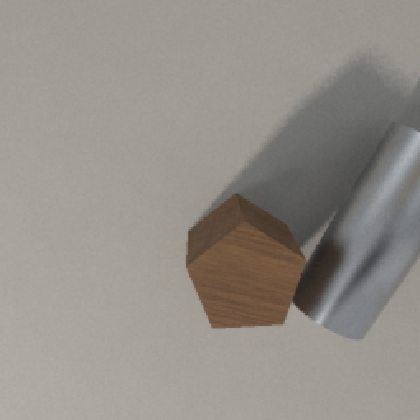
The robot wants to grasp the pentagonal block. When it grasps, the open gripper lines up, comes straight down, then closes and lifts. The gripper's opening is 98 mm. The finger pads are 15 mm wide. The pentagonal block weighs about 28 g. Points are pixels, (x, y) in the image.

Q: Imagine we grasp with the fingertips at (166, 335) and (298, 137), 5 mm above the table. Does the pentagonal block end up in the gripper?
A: Yes
